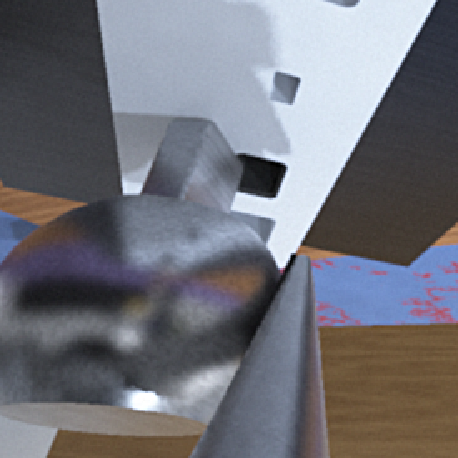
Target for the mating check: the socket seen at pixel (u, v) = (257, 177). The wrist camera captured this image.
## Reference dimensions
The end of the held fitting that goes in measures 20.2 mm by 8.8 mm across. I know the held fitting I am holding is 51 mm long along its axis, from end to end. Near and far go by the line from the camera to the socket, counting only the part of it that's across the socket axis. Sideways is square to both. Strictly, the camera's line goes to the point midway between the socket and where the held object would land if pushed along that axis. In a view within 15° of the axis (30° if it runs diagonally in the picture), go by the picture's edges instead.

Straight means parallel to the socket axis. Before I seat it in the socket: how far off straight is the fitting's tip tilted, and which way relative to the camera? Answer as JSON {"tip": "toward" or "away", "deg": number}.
{"tip": "away", "deg": 3}
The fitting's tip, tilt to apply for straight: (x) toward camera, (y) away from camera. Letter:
x
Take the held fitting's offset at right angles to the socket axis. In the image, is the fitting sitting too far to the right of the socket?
No
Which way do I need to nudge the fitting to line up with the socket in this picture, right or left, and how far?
Right, 12 mm
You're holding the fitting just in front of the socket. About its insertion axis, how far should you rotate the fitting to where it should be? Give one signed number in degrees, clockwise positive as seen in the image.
+25°
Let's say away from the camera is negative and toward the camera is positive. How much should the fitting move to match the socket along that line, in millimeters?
-12 mm
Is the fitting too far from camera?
No
